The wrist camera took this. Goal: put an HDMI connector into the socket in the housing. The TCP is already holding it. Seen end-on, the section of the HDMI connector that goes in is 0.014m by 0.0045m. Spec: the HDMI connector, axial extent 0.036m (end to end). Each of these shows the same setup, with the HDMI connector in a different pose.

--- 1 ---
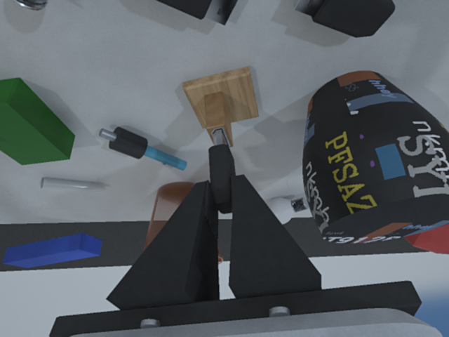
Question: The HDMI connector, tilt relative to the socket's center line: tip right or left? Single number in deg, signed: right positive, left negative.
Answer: 0

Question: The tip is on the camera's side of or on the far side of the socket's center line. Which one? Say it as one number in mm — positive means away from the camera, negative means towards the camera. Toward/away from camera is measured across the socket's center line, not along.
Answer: 0.0
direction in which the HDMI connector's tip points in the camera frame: [-0.07, -0.87, 0.48]

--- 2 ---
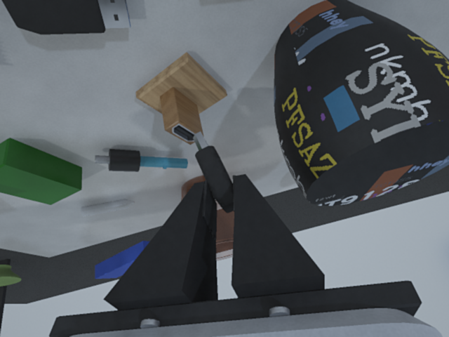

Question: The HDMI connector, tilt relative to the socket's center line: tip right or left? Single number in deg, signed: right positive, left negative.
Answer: -12

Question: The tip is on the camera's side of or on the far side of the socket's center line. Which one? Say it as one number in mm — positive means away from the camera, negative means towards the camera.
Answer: +0.8
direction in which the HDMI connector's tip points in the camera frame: [-0.40, -0.83, 0.38]
